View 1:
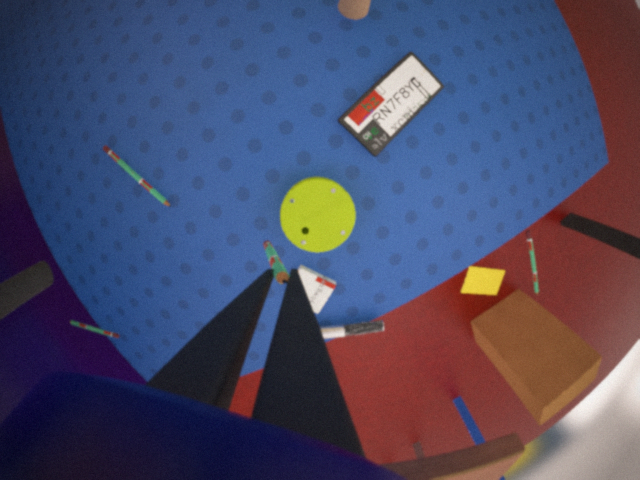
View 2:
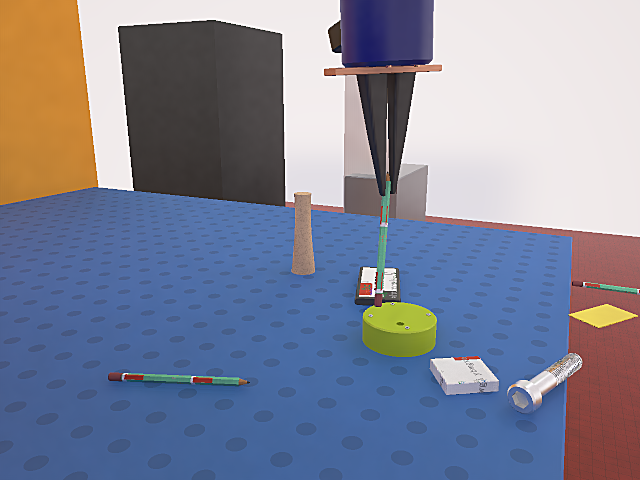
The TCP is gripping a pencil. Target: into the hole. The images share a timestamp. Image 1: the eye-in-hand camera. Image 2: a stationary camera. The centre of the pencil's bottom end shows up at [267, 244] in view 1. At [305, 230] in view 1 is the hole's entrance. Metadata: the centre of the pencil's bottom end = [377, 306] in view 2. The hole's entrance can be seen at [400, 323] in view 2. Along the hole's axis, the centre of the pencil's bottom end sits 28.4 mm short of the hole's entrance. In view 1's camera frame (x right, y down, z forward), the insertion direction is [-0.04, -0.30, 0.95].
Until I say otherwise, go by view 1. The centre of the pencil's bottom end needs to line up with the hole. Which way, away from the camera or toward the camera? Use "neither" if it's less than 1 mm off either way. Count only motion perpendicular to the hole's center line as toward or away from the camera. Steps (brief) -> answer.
View 1: leading end at [267, 244], hole at [305, 230]
View 2: leading end at [377, 306], hole at [400, 323]
Let g be the gap along the axis, d the offset away from view 1's camera, and s the offset to the right in view 1
s ≈ -32.4 mm
In view 1 it looks 13.0 mm out along the axis: 0.27 g + 0.94 d + 0.21 s = 13.0
In view 2 it looks 14.3 mm out along the axis: 0.91 g - 0.36 d + 0.21 s = 14.3
Solving: g = 28.3 mm, d = 12.9 mm
Final answer: Toward

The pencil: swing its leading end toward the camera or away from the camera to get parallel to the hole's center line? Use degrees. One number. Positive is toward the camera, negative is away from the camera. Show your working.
Leading end at [267, 244]
50 mm back along its center line: [271, 253]
If it were straight, that would be at [257, 265]
The difference has a component of 13.7 px toward the camera
At about 1.25 px/mm, that's 13.7 / 1.25 = 11.0 mm
Its rear end leans asin(11.0 / 50) = 13° that way, so its leading end points away from the camera
Final answer: 13

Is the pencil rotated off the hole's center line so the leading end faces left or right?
Left

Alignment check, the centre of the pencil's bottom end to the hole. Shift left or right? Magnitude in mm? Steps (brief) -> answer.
Leading end at [267, 244], hole at [305, 230]
Gap along the axis ≈ 28.4 mm
Pushed straight in, it lands at [270, 235]
Its miss has a component of 32.3 px left
Scale that way ≈ 1.0 px/mm
Offset = 32.3 / 1.0 = 32.3 mm
Final answer: Right, 32.3 mm
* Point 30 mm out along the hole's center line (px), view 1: [305, 239]
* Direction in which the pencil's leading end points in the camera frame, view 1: [-0.25, -0.12, 0.96]
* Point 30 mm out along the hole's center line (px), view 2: [401, 295]
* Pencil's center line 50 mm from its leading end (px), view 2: [381, 253]
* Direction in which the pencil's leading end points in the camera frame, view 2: [-0.07, 1.00, 0.00]
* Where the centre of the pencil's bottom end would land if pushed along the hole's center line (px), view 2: [376, 334]

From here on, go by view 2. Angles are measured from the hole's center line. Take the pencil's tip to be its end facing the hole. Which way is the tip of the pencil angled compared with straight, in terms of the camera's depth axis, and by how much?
Toward the camera, 16°
